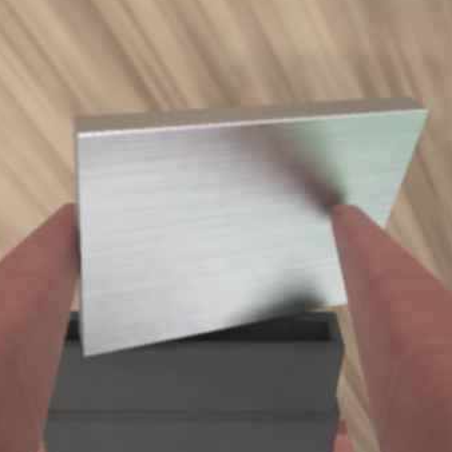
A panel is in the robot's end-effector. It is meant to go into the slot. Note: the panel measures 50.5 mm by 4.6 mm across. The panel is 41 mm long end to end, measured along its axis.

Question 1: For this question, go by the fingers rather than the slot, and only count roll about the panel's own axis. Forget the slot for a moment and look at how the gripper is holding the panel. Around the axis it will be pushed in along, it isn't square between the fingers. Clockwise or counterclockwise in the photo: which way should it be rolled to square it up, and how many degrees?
clockwise, 19.3 degrees

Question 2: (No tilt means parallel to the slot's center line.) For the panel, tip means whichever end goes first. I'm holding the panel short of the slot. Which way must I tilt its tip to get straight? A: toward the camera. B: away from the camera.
A

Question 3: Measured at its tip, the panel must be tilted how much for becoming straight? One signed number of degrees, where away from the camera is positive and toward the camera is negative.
-2.6°

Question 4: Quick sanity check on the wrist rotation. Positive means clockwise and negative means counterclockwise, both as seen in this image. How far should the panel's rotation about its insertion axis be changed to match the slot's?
19.4°

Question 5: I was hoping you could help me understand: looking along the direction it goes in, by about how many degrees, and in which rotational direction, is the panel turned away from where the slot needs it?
19.4° counterclockwise

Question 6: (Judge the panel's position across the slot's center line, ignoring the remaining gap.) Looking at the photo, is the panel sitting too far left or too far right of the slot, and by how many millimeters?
Too far right, 7.0 mm

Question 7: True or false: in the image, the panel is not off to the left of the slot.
True

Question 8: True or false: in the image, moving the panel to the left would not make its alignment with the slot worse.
True

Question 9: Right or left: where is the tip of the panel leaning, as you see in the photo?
left
